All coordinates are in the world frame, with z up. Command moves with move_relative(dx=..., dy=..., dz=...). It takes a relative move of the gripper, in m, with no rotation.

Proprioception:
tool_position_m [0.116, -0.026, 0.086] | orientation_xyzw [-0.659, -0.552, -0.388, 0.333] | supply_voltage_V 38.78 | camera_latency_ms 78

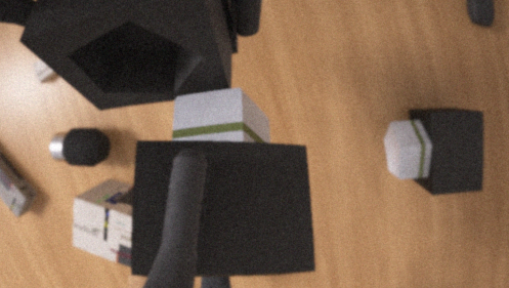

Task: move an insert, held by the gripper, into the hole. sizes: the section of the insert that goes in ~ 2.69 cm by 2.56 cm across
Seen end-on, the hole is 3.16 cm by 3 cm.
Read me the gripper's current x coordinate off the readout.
0.116 m
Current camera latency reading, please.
78 ms
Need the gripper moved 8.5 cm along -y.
move_relative(dx=0.000, dy=-0.085, dz=0.000)
